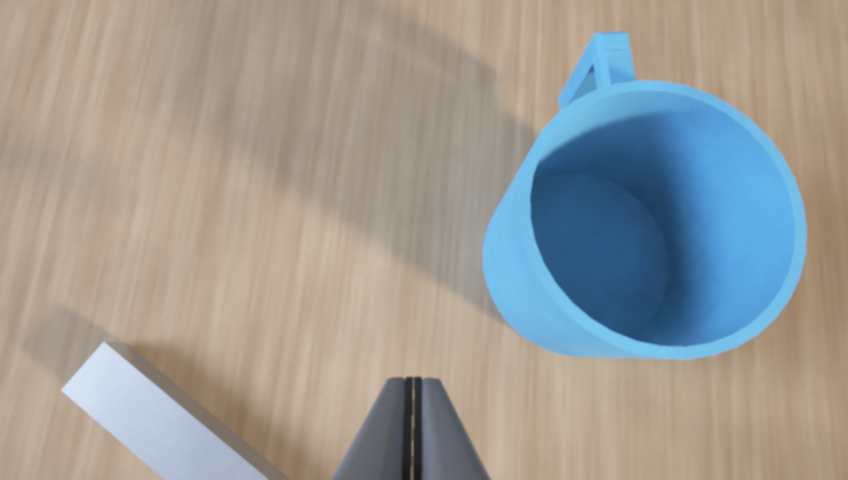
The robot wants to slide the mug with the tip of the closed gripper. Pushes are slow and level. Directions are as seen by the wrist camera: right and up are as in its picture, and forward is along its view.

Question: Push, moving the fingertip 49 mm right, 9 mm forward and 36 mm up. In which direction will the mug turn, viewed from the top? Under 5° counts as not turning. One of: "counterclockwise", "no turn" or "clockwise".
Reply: no turn
